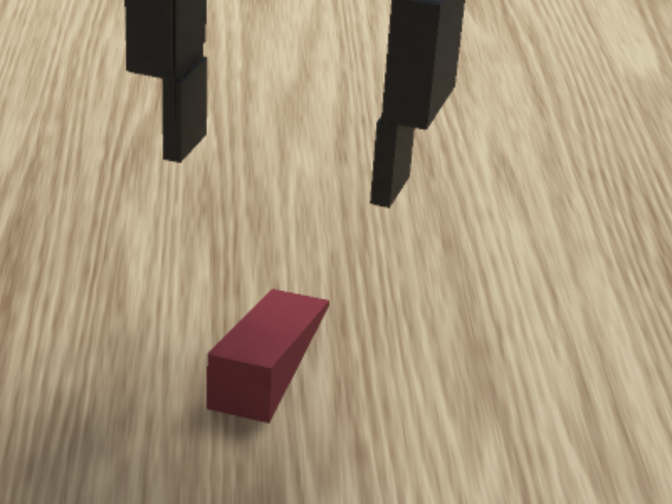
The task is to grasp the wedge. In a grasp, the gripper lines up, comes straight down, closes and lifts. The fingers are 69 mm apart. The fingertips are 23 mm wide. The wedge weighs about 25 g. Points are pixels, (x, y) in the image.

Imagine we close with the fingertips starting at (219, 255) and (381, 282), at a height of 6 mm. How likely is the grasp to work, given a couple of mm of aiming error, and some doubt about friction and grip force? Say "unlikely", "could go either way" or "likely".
unlikely
